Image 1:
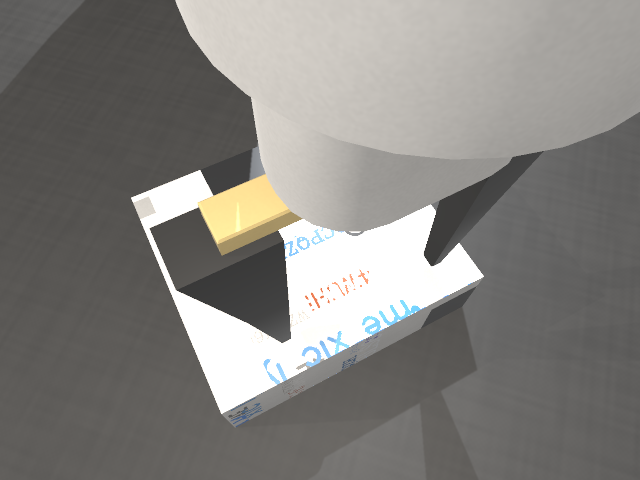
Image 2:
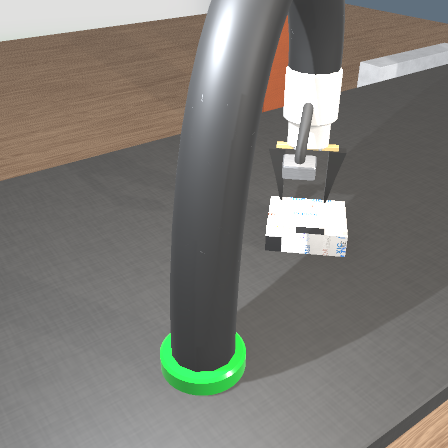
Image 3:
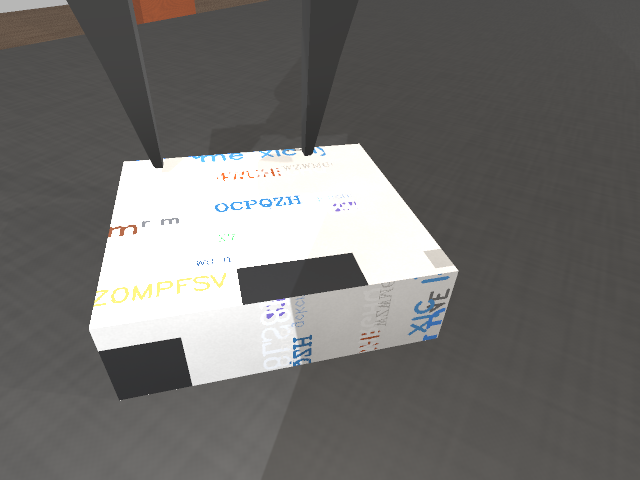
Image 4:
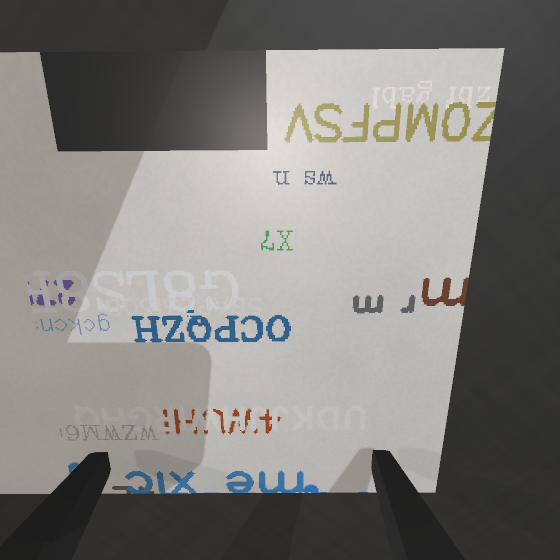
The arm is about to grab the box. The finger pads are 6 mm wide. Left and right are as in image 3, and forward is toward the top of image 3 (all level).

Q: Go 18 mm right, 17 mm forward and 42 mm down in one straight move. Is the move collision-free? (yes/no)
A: no
